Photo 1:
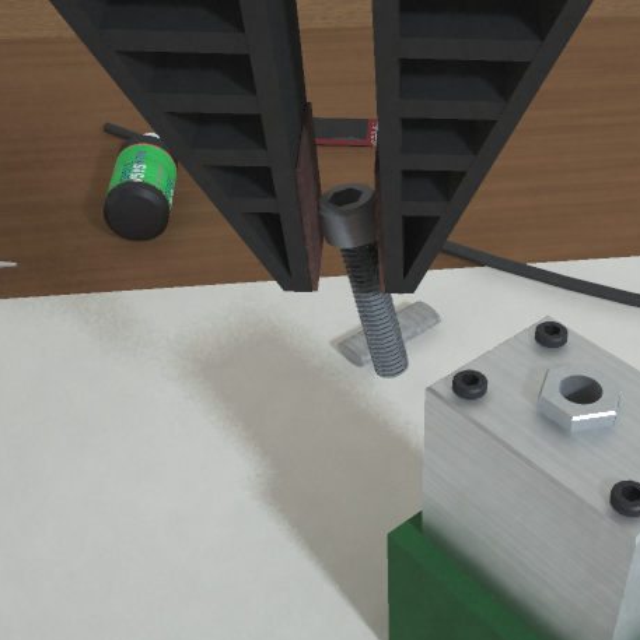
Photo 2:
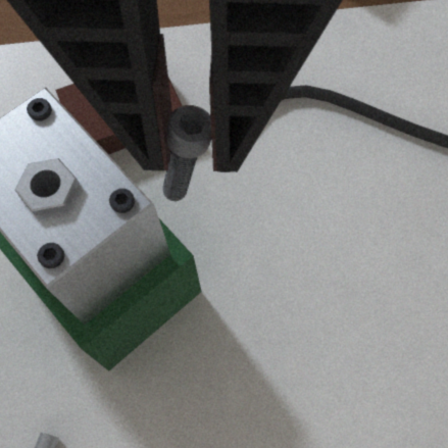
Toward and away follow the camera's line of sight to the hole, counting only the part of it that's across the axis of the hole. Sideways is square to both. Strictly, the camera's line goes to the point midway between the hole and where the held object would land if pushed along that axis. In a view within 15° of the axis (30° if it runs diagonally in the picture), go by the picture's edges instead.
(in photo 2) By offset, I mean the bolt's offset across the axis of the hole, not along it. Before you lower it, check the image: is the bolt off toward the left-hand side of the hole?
No
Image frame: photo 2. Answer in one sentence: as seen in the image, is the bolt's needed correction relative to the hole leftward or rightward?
Its needed correction is leftward.
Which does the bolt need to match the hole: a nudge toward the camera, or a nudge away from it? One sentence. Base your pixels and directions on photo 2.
It needs a nudge away from the camera.
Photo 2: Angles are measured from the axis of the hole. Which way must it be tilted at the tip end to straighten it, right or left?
right
